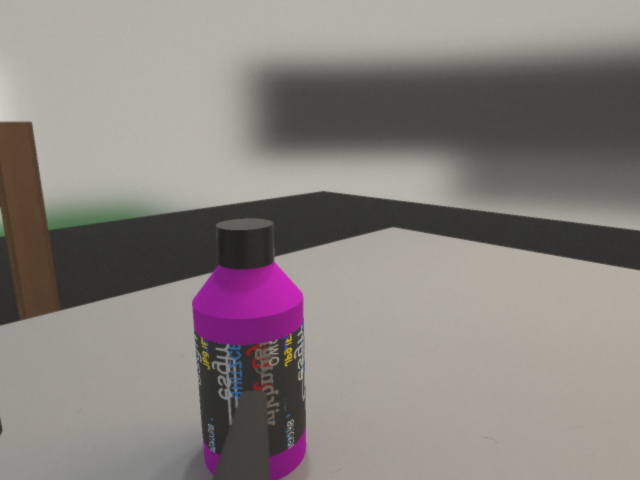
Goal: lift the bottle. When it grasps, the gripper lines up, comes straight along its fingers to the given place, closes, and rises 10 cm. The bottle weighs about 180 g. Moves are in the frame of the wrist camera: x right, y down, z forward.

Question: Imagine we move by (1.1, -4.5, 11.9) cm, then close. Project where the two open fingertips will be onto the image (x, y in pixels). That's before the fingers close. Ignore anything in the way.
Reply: (187, 232) and (304, 231)

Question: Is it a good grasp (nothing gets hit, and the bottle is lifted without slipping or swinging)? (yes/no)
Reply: yes

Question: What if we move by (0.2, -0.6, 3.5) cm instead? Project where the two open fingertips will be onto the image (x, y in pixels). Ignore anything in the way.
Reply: (84, 354) and (268, 350)

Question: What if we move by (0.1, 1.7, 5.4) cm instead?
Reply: (108, 407) and (271, 403)
